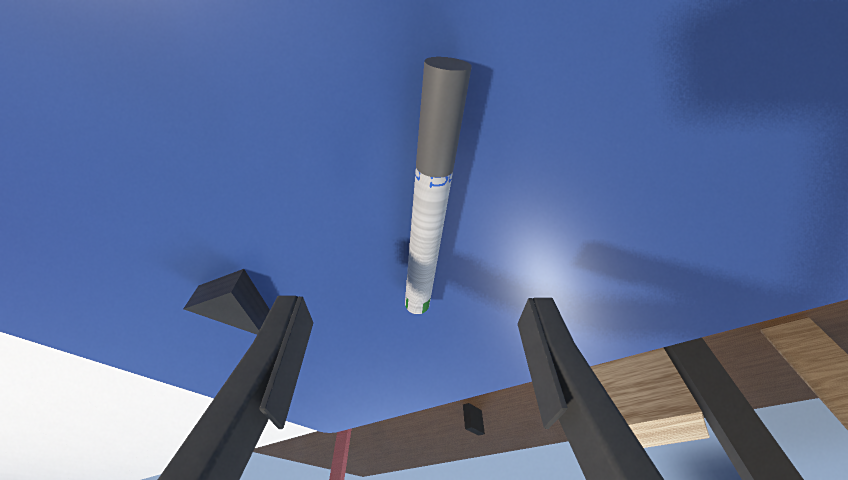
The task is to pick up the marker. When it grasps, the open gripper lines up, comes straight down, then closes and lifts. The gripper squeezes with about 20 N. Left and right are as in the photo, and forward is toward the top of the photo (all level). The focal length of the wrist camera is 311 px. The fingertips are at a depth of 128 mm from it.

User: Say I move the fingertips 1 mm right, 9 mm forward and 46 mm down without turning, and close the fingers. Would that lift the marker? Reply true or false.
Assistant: true
